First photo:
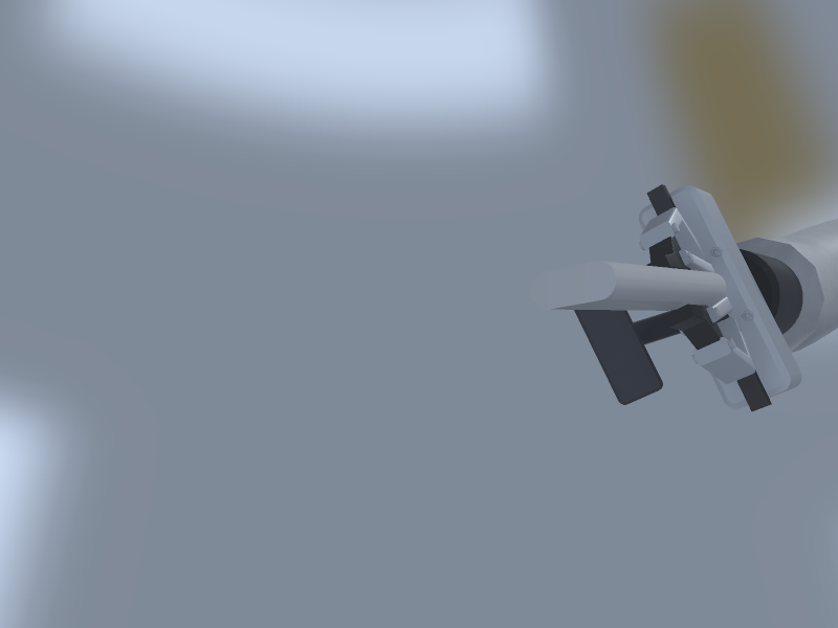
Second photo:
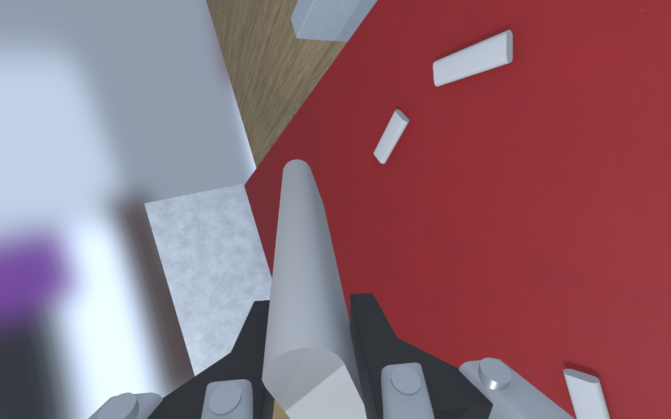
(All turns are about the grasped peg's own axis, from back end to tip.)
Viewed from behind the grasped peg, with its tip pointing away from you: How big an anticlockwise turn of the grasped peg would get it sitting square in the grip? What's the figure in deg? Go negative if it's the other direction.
-17

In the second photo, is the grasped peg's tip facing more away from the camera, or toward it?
away

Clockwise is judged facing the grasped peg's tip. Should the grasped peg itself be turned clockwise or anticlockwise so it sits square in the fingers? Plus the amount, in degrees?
17° anticlockwise
